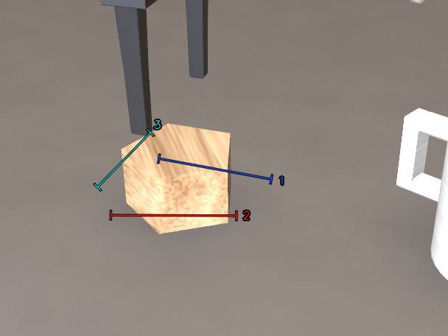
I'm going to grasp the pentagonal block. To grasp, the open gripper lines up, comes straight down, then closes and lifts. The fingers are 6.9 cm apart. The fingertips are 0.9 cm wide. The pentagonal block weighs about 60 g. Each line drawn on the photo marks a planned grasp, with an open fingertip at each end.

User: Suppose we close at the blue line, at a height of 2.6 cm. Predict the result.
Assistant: A finger hits the pentagonal block on the way in.
